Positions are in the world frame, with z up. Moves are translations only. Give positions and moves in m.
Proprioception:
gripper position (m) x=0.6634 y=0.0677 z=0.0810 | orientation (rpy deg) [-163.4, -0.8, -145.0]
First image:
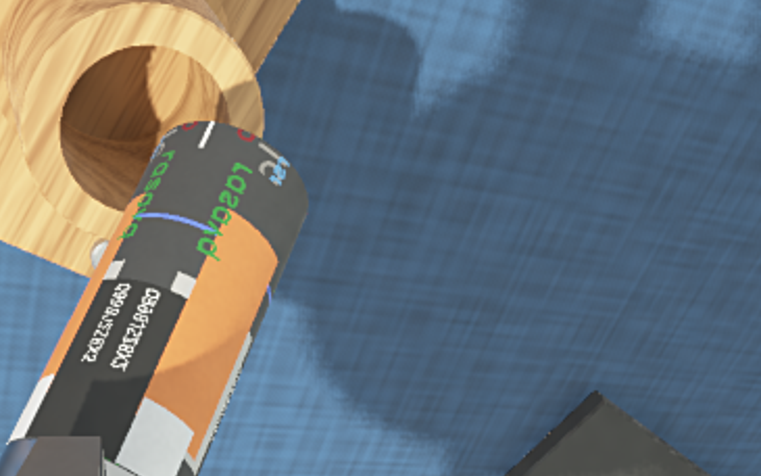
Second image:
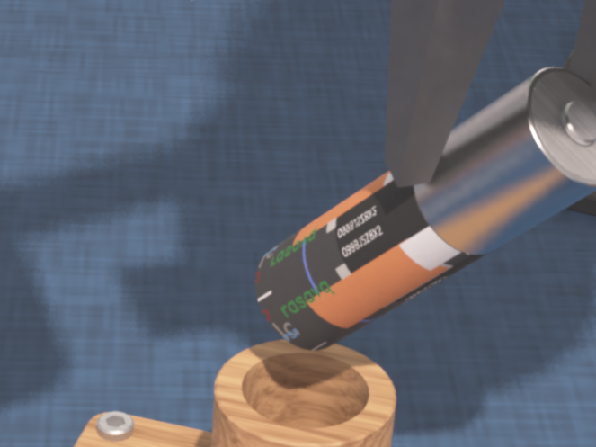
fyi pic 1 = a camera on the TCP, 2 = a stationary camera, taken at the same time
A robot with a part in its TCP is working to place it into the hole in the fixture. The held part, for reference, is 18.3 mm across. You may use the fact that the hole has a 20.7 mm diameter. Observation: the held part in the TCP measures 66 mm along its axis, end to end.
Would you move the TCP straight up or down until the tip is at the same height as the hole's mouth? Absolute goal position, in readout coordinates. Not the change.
x=0.6634 y=0.0677 z=0.0682
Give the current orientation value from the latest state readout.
[-163.4, -0.8, -145.0]
